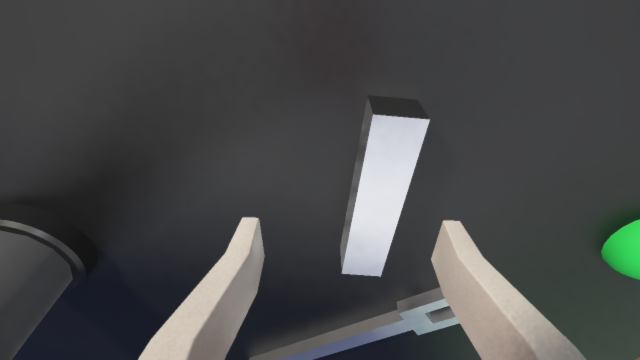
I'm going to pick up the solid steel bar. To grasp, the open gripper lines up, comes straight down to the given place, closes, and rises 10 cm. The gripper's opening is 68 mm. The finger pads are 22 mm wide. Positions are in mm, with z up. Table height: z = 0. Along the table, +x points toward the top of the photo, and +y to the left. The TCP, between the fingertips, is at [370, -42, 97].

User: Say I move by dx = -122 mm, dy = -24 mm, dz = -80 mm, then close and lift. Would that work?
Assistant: No

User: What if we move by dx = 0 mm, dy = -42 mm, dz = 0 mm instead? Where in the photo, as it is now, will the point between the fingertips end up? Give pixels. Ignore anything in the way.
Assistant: [458, 241]

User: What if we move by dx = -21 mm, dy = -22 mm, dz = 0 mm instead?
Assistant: [398, 275]

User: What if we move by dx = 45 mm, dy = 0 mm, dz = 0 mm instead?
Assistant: [356, 135]
